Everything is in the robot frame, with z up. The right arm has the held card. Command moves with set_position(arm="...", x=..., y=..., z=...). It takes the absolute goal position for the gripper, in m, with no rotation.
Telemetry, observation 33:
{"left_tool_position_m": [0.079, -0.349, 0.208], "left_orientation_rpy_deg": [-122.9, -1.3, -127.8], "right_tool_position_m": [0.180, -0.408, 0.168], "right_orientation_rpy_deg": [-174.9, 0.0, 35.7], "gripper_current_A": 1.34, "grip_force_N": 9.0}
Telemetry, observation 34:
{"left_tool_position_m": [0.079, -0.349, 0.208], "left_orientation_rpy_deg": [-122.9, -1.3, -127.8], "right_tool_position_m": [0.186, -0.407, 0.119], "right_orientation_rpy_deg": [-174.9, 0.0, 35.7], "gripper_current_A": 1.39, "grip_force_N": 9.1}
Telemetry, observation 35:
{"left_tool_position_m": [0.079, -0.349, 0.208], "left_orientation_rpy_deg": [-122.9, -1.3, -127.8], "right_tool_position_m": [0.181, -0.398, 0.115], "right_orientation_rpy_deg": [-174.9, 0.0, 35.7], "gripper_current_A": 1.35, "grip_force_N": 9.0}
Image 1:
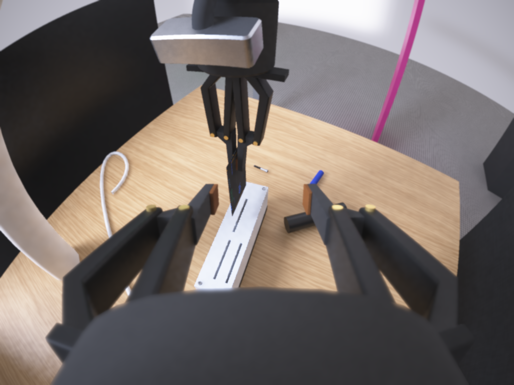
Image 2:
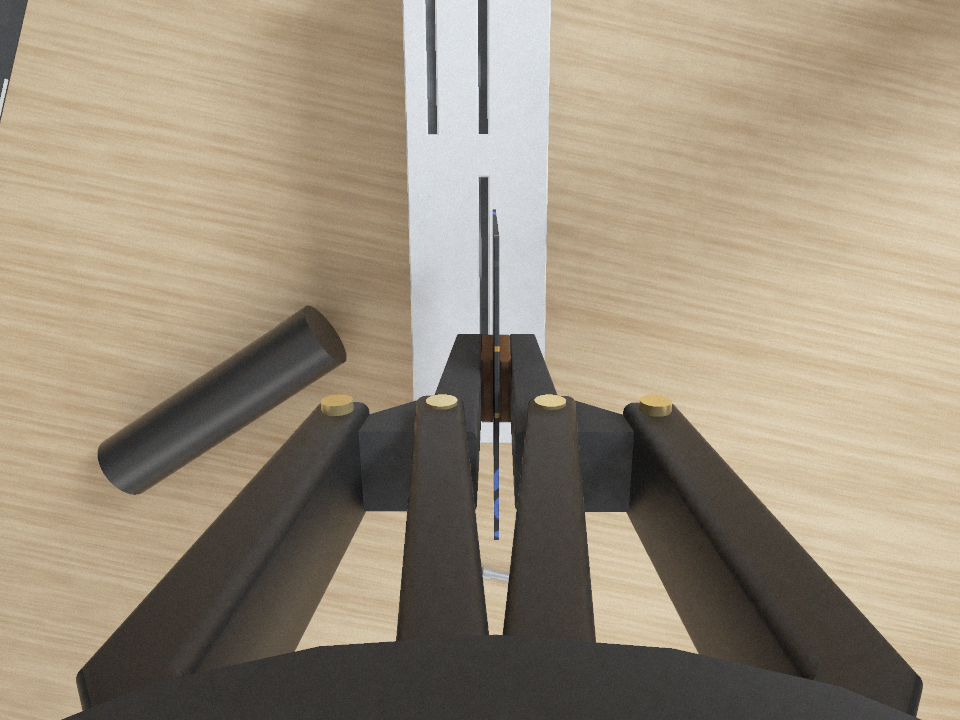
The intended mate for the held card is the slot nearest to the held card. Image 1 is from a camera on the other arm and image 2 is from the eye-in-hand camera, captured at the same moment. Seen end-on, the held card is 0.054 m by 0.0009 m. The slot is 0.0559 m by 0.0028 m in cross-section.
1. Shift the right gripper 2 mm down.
set_position(arm="right", x=0.181, y=-0.398, z=0.113)
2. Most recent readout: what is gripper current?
1.35 A
